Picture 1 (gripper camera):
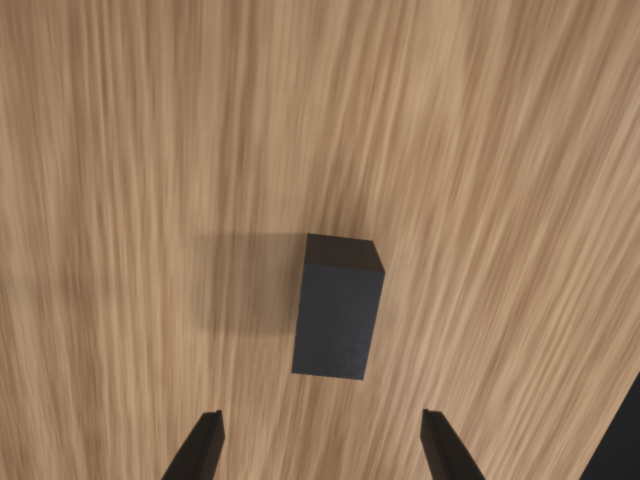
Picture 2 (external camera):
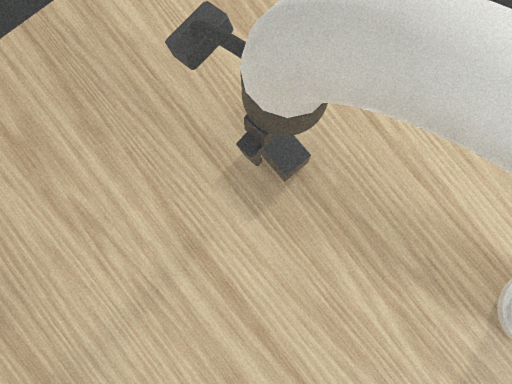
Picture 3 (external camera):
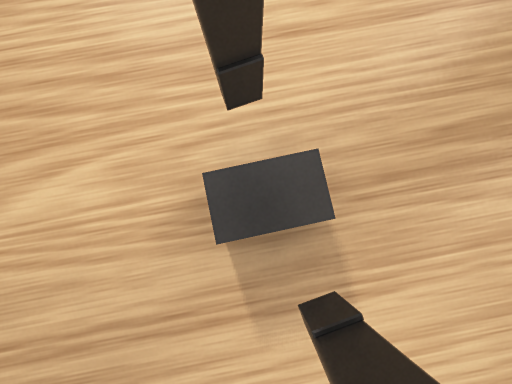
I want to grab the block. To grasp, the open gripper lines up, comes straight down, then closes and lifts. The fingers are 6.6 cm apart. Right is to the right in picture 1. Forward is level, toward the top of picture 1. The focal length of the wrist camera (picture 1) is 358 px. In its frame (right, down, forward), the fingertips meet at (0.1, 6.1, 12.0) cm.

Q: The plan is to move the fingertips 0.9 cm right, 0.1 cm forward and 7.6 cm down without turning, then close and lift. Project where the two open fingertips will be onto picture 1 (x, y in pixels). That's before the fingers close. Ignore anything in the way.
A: (276, 304) and (399, 303)

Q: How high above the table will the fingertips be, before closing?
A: 2.5 cm

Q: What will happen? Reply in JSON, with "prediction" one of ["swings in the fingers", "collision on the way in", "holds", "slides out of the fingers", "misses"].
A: {"prediction": "holds"}
